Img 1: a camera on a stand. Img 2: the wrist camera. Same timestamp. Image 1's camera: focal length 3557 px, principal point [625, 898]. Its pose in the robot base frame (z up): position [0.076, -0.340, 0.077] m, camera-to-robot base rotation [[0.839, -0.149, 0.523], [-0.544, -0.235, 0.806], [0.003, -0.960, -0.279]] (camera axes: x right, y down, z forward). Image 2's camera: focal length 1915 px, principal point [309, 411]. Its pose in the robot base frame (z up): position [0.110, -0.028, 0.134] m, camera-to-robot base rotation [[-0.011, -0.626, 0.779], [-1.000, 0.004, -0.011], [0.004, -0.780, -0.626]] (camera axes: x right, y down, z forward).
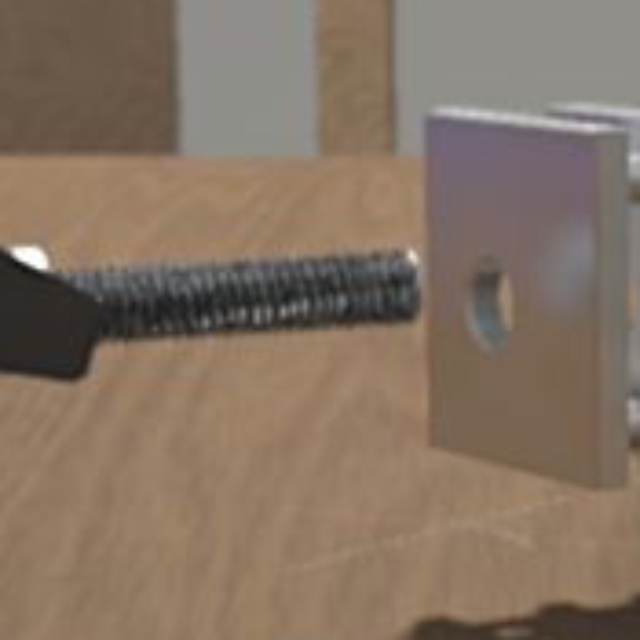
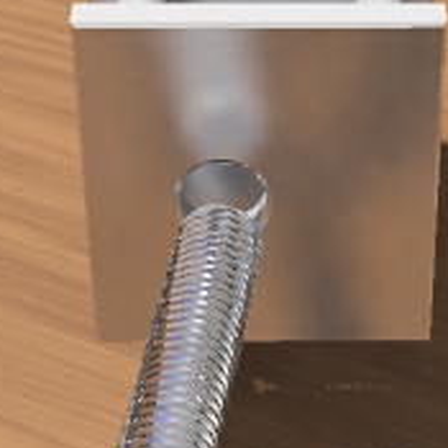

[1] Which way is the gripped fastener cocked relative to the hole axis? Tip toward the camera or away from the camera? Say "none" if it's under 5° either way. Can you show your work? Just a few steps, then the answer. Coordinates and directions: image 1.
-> Tip at [409, 287]
30 mm back along its center line: [126, 304]
If it were straight, that would be at [140, 305]
The difference has a component of 15.3 px away from the camera
At about 4.35 px/mm, that's 15.3 / 4.35 = 3.5 mm
Its tail end leans asin(3.5 / 30) = 7° that way, so its tip points toward the camera
Answer: Toward
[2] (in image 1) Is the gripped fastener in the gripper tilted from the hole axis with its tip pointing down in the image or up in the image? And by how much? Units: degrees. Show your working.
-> Tip at [409, 287]
30 mm back along its center line: [126, 304]
If it were straight, that would be at [140, 305]
The difference has a component of 2.0 px up in the image
At about 10.34 px/mm, that's 2.0 / 10.34 = 0.2 mm
Its tail end leans asin(0.2 / 30) = 0° that way
Answer: 0°
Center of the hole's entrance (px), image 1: [488, 303]
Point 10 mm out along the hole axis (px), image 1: [403, 309]
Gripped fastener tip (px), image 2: [221, 238]
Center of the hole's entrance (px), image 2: [222, 203]
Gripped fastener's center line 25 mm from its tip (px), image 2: [177, 411]
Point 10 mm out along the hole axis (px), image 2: [219, 262]
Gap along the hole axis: 9.4 mm
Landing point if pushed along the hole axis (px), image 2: [223, 183]
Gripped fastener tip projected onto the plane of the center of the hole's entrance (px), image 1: [488, 282]
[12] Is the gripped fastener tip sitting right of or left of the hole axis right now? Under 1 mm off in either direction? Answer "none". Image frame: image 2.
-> none
